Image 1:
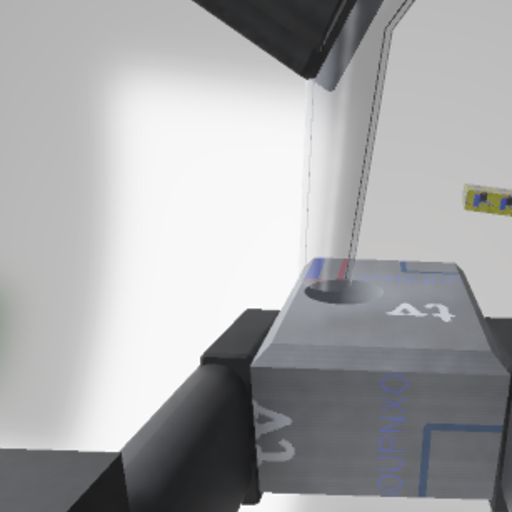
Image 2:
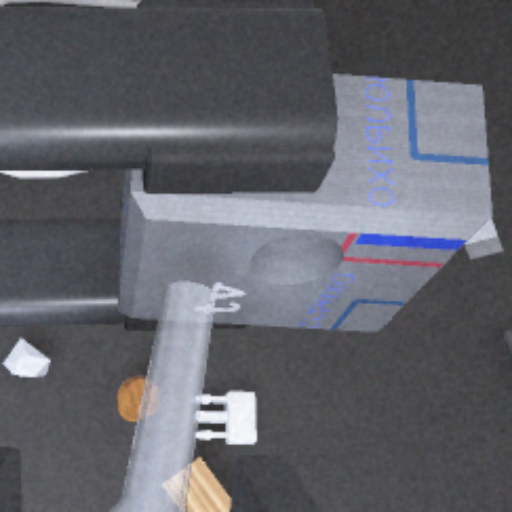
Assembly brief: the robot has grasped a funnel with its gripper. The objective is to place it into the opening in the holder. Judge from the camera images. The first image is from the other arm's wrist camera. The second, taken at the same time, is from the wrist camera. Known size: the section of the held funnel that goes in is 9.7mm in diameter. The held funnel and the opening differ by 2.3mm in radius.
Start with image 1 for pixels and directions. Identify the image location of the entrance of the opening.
[344, 291]

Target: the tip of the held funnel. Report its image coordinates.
[325, 279]

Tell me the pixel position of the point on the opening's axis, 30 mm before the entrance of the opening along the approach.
[344, 108]

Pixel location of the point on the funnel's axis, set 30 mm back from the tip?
[349, 45]

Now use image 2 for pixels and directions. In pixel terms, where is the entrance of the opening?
[296, 261]

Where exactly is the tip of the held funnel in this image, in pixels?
[190, 292]

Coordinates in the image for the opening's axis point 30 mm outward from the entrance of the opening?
[299, 446]

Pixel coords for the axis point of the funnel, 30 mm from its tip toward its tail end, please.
[156, 487]

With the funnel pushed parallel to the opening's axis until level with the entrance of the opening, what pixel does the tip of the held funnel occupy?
[191, 249]

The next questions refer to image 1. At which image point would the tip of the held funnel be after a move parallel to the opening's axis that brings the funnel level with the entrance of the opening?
[325, 325]

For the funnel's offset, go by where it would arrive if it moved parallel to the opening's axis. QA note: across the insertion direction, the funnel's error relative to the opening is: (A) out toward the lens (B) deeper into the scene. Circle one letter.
A

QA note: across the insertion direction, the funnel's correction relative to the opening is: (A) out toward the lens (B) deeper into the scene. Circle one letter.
B

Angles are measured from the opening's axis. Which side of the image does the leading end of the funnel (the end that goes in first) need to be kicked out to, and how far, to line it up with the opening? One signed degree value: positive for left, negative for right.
-6.1°

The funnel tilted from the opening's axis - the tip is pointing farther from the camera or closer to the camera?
Farther

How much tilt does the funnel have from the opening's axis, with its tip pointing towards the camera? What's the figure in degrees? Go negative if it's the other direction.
-8.5

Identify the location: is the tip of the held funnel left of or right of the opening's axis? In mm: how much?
Left, 3.0 mm

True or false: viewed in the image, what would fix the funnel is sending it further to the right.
True
